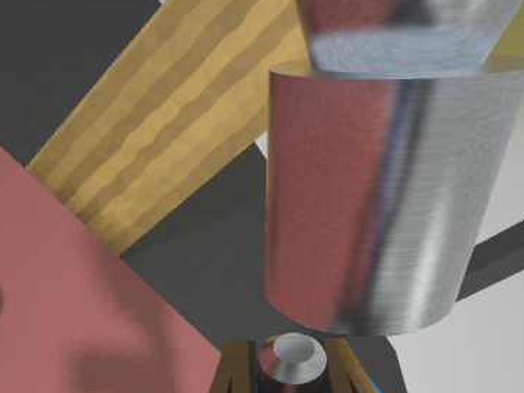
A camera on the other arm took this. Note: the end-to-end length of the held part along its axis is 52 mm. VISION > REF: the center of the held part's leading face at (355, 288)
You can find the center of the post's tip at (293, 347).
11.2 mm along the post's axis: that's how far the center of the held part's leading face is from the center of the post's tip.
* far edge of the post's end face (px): (297, 333)
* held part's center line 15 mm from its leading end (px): (380, 142)
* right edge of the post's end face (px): (314, 351)
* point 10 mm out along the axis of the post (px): (302, 292)
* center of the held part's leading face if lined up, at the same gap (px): (303, 284)
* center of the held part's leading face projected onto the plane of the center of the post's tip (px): (337, 351)

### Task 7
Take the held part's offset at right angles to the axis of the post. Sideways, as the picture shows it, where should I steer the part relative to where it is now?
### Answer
Further left

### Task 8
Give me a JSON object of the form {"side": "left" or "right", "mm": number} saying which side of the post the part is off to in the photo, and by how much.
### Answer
{"side": "right", "mm": 6.0}

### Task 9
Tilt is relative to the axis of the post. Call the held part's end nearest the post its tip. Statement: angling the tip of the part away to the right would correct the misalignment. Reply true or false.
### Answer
false

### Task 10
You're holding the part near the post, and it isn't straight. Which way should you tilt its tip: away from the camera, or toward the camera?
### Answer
away

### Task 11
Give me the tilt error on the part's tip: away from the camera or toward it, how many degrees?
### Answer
Toward the camera, 14.2°
